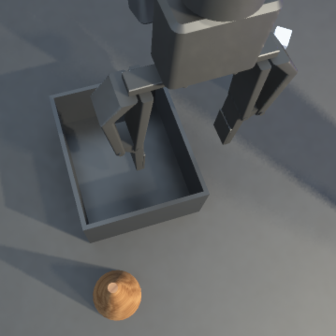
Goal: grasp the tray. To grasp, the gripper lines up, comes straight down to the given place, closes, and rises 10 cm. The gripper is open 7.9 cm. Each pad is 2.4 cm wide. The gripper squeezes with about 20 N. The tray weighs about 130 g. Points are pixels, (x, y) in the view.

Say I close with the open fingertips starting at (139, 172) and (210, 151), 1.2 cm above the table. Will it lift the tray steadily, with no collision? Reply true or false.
true
